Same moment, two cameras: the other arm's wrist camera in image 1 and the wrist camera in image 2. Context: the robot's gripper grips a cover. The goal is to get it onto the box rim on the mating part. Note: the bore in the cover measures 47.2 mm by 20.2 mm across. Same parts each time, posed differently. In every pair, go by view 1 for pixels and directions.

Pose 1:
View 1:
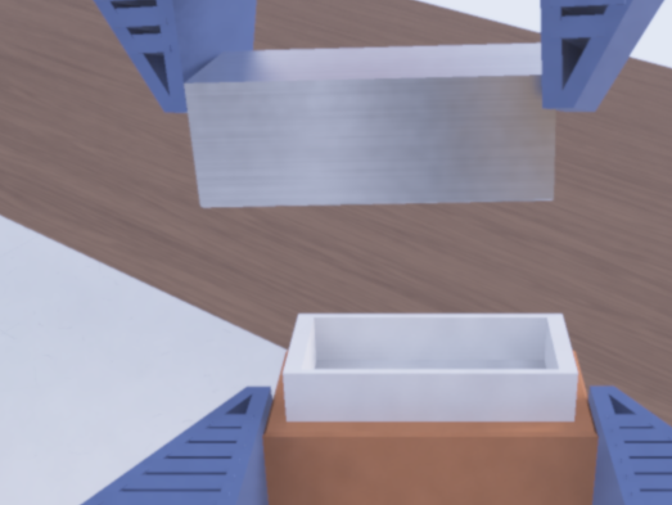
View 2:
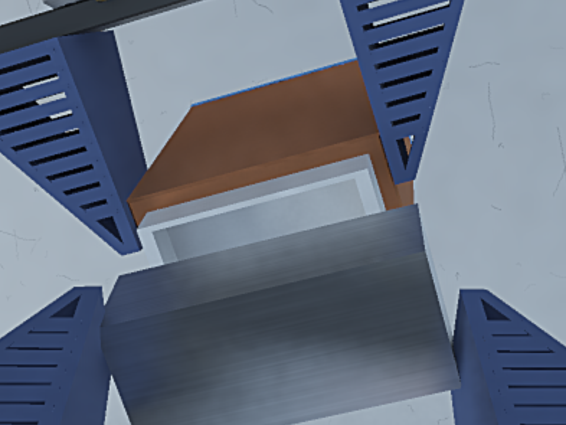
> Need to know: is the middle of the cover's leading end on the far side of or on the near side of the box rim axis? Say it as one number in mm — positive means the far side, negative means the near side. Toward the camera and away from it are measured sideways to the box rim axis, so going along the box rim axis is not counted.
-0.4
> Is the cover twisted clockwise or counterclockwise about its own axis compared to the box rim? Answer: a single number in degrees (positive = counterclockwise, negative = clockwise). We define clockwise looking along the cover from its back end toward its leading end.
-1.5
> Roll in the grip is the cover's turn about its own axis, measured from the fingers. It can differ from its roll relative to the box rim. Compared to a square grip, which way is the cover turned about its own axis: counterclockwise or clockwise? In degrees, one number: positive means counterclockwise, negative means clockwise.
16.7
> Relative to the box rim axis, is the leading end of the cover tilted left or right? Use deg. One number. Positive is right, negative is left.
1.7
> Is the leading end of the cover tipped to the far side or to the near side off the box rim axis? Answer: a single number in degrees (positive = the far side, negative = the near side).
-2.3
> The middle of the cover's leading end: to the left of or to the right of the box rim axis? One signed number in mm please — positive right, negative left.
-7.4
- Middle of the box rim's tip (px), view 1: [430, 342]

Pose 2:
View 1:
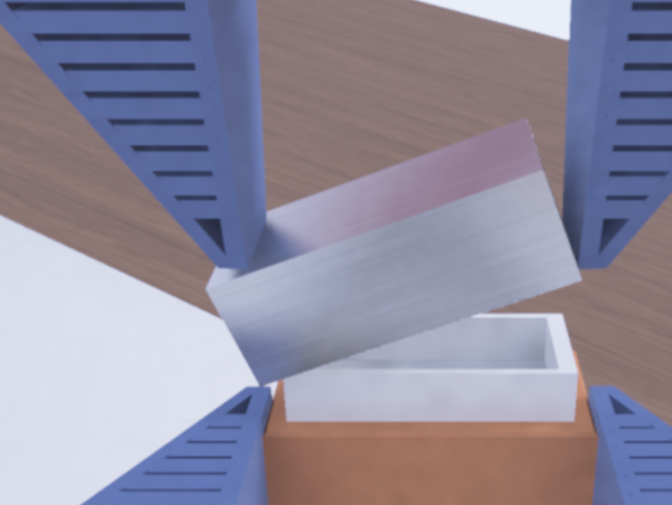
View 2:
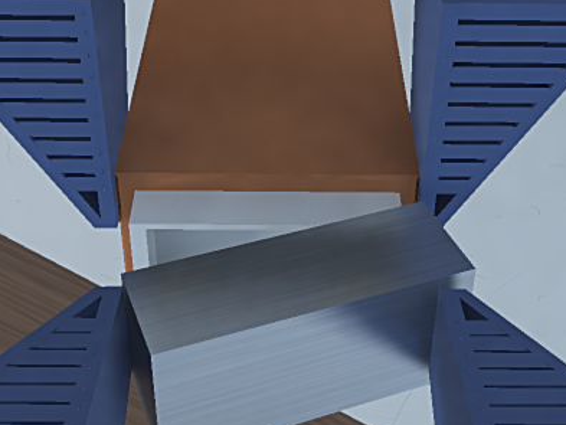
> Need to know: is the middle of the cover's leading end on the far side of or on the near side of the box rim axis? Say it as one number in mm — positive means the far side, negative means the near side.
-5.5
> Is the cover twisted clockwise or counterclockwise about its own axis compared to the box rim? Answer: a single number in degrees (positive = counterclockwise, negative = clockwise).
0.0
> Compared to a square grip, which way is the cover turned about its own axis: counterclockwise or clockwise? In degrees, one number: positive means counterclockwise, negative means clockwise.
0.2
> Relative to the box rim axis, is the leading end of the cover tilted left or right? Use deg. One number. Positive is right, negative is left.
21.0
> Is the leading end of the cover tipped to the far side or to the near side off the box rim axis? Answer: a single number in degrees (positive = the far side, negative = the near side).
0.7
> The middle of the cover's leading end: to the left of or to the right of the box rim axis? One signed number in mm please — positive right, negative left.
-2.0
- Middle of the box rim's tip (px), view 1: [430, 342]
